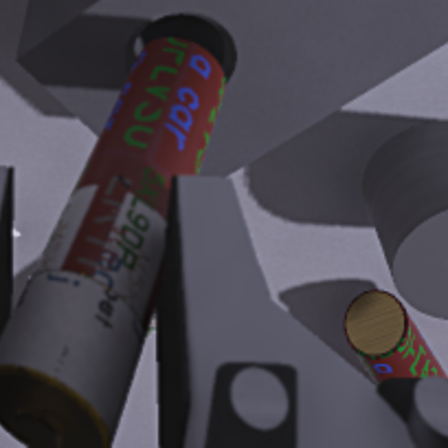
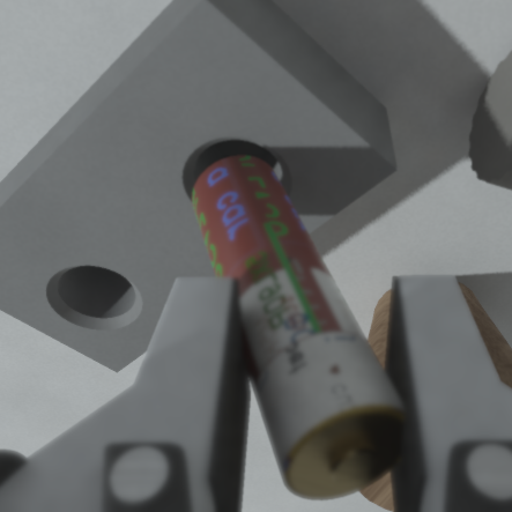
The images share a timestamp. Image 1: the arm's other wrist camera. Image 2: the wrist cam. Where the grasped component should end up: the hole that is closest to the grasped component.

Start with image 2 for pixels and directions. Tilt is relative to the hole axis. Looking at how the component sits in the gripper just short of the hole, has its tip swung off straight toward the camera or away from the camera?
Its tip has swung 8° away from the camera.
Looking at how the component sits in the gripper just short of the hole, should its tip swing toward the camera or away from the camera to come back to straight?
Its tip should swing 8° toward the camera.
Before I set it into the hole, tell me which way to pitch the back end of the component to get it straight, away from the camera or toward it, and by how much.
Away from the camera by 8°
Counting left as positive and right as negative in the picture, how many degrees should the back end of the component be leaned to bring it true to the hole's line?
18°
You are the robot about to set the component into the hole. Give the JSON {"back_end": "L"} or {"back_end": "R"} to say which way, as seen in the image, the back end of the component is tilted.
{"back_end": "R"}
